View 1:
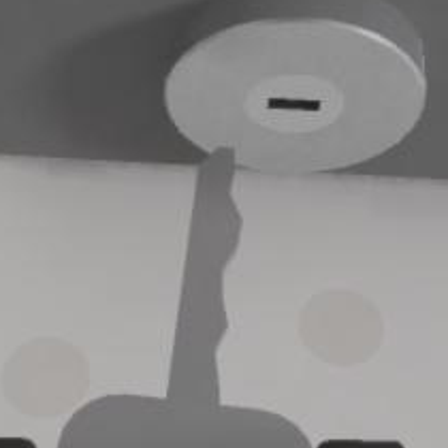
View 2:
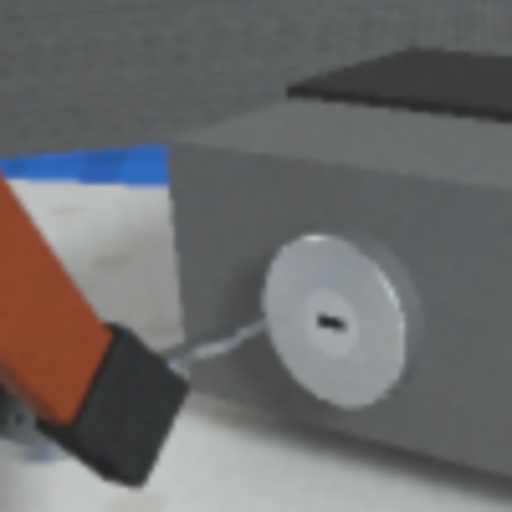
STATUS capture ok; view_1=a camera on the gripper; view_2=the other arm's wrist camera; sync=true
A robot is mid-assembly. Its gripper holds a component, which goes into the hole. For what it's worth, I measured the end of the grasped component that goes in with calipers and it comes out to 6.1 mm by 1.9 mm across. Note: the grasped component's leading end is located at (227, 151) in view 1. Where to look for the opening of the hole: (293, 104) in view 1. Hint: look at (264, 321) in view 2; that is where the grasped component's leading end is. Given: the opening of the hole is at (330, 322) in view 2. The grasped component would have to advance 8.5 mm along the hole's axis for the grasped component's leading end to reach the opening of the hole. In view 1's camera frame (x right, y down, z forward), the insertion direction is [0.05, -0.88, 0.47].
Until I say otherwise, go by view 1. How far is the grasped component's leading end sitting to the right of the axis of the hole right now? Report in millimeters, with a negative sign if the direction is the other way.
-7.8

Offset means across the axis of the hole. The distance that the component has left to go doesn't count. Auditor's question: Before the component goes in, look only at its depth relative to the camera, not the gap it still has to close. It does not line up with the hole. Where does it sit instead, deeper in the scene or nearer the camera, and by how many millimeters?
Nearer the camera, 2.0 mm

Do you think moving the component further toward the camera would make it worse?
Yes

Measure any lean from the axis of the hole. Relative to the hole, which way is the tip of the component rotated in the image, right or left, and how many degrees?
Right, 4 degrees

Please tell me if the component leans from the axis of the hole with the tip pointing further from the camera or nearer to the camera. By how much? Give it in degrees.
0°
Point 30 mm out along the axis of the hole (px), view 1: (290, 325)
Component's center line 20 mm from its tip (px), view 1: (207, 302)
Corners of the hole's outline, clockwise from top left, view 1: (268, 97), (321, 100), (319, 110), (266, 108)
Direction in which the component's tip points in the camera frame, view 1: [0.12, -0.88, 0.46]
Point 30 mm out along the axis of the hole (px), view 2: (214, 380)
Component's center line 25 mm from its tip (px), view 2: (156, 367)
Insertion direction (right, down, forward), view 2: [0.57, -0.35, 0.75]
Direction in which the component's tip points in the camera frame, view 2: [0.62, -0.34, 0.71]
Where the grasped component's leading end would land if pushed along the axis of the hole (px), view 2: (295, 306)
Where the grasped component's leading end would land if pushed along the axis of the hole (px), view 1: (229, 92)
